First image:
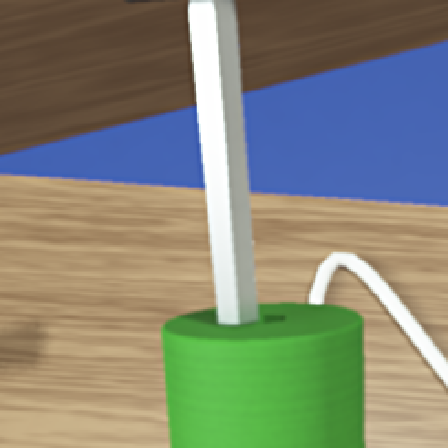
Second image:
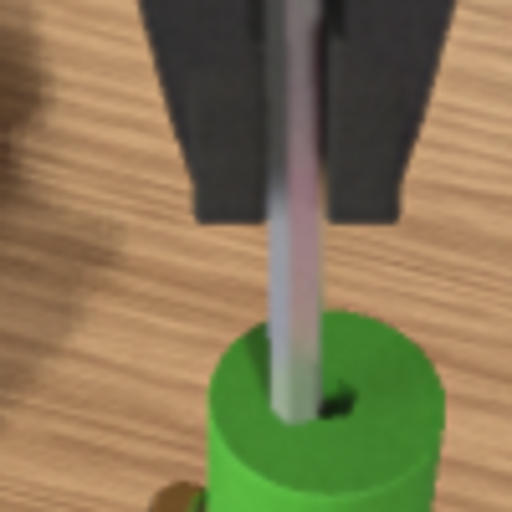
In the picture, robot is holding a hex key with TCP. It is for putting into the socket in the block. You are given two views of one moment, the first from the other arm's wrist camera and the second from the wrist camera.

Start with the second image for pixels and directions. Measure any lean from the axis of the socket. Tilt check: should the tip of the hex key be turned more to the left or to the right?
left
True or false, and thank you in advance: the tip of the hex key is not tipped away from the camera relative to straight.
False
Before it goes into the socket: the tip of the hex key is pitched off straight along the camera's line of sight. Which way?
Away from the lens
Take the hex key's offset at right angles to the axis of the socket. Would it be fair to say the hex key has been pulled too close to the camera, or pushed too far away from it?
pulled
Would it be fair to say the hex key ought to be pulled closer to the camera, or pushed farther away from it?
pushed
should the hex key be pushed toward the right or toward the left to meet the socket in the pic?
toward the right
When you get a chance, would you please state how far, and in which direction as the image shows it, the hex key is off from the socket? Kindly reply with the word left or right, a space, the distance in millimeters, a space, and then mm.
left 3 mm
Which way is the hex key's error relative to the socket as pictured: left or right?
Left
